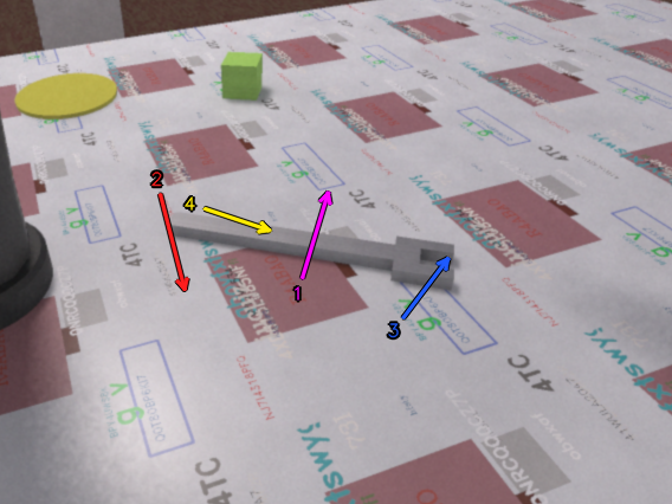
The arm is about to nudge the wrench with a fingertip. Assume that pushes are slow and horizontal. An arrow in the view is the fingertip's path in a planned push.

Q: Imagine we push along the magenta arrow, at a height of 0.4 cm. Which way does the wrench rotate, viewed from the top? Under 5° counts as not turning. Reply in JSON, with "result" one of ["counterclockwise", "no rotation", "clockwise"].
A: {"result": "clockwise"}
